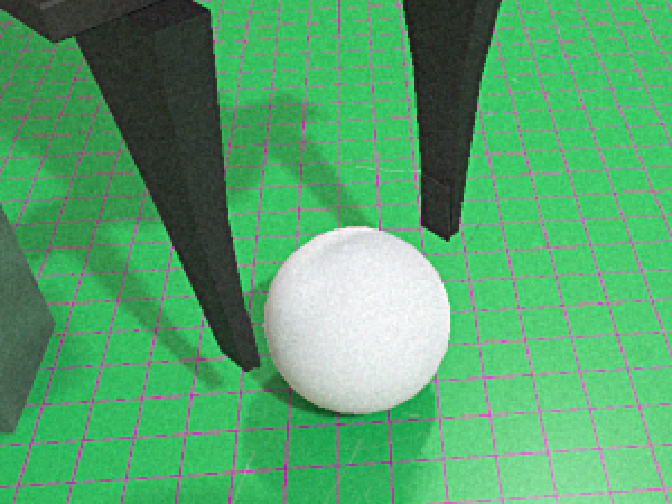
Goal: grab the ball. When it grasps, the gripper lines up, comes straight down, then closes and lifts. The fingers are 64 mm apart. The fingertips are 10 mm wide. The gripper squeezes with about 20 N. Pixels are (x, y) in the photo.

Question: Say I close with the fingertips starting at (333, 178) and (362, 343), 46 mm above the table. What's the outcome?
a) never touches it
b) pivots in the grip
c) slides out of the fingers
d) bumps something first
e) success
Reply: c
